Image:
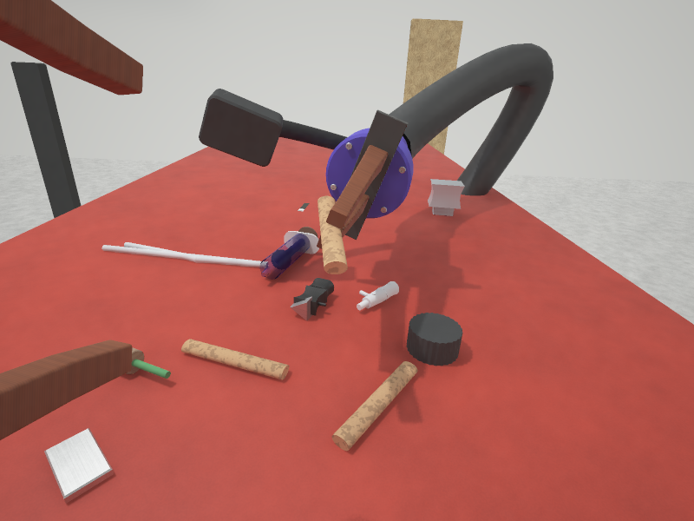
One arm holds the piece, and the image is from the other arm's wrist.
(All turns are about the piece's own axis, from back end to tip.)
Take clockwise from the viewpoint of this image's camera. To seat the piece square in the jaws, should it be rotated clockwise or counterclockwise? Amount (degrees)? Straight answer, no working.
17.3° clockwise
